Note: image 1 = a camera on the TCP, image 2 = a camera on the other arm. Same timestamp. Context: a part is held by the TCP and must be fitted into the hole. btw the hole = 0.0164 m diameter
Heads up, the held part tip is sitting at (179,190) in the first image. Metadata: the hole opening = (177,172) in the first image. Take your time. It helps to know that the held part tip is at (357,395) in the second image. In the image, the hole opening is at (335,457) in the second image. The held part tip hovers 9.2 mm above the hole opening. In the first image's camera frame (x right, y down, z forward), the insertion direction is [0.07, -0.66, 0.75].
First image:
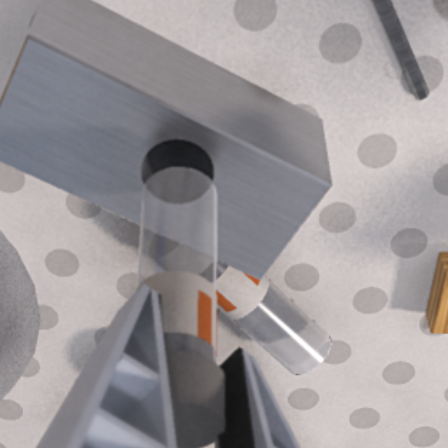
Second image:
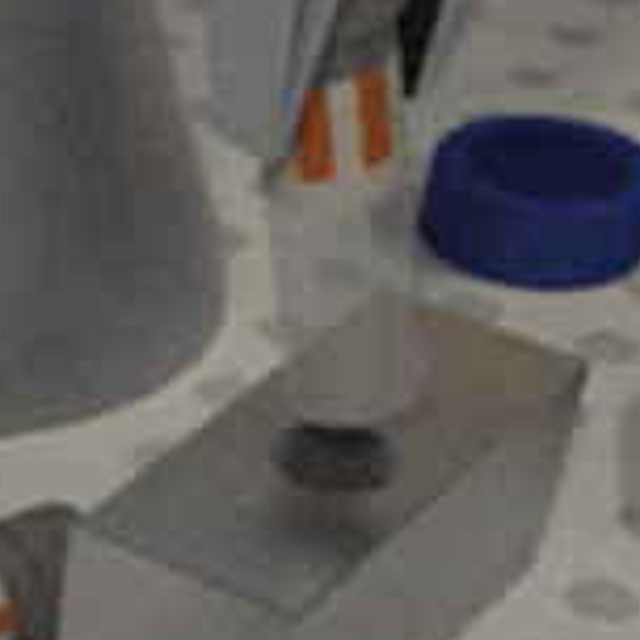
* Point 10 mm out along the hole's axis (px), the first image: (175,196)
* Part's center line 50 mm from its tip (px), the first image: (173,389)
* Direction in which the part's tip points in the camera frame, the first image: [0.04, -0.83, 0.56]
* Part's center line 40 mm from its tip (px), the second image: (324,78)
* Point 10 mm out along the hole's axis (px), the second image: (350,385)
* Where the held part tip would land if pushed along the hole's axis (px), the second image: (343,461)
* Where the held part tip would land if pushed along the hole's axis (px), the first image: (181,168)
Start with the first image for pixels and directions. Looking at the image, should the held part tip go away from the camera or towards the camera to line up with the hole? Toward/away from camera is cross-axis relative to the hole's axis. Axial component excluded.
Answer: Away
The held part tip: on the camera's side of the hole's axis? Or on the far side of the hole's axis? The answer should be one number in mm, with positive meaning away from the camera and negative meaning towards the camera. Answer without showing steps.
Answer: -1.0
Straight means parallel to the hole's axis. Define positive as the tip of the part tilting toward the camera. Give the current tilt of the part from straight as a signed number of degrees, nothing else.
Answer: 15
